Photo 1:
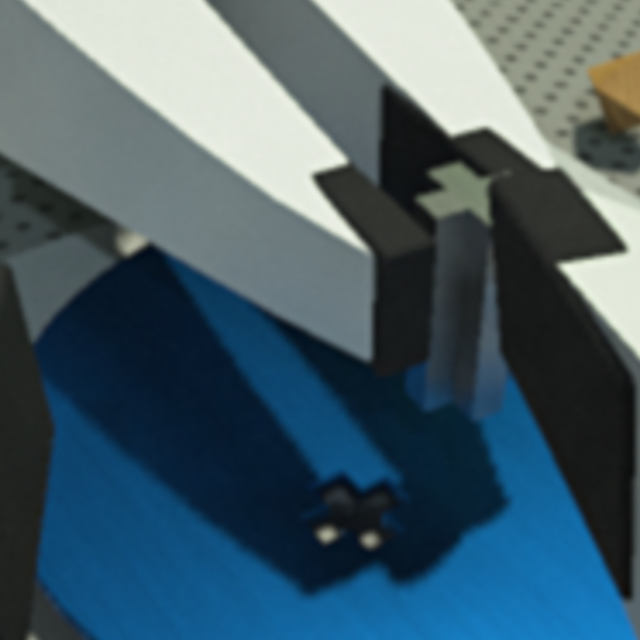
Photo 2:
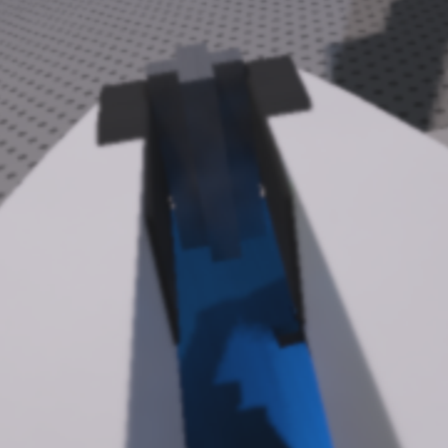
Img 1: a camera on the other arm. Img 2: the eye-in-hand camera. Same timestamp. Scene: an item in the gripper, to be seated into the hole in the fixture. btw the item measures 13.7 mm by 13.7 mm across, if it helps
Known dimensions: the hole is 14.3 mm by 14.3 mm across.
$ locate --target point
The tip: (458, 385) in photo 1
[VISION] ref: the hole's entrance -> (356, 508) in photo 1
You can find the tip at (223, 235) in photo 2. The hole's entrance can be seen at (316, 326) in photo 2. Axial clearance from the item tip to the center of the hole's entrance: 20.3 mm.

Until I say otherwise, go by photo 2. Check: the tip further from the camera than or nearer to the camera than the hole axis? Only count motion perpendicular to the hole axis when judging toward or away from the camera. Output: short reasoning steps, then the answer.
Photo 2: tip at (223, 235), hole at (316, 326)
Photo 1: tip at (458, 385), hole at (356, 508)
Let g be the gap along the axis, d the offset away from photo 2's camera, and s the offset to the right in photo 2
s ≈ -13.6 mm
In photo 2 it looks 15.9 mm out along the axis: 0.74 g + 0.68 d + 0.05 s = 15.9
In photo 1 it looks 16.8 mm out along the axis: 0.69 g - 0.65 d - 0.32 s = 16.8
Solving: g = 20.3 mm, d = 2.3 mm
So: Further
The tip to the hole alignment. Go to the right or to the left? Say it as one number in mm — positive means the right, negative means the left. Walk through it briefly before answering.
Tip at (223, 235), hole at (316, 326)
Gap along the axis ≈ 20.3 mm
Pushed straight in, it lands at (238, 327)
Its miss has a component of 77.6 px to the left
Scale that way ≈ 5.71 px/mm
Offset = 77.6 / 5.71 = 13.6 mm
So: 13.6
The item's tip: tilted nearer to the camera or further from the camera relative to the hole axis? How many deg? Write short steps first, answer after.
If it were straight, the item would be seen about 55° from end-on
It's seen about 55° from end-on
Its upper end leans 55 - 55 = 0°
So: 0 deg
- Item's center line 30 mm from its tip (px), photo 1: (474, 195)
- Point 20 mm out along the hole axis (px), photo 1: (359, 404)
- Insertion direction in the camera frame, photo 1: [0.05, 0.77, 0.64]
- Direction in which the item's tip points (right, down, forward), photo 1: [0.05, 0.77, 0.64]
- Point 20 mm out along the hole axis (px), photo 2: (308, 234)
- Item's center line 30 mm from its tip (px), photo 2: (193, 63)
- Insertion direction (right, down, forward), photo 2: [0.16, 0.87, 0.47]
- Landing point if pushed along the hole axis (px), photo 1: (448, 491)
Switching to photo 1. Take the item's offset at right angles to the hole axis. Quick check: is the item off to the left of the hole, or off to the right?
It's off to the right.
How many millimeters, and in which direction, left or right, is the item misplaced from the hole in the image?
13.0 mm, right
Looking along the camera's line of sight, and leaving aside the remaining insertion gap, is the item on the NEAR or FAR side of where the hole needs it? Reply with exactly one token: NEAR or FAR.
FAR
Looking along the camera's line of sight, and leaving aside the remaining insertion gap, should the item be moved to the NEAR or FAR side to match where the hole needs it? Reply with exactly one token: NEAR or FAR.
NEAR
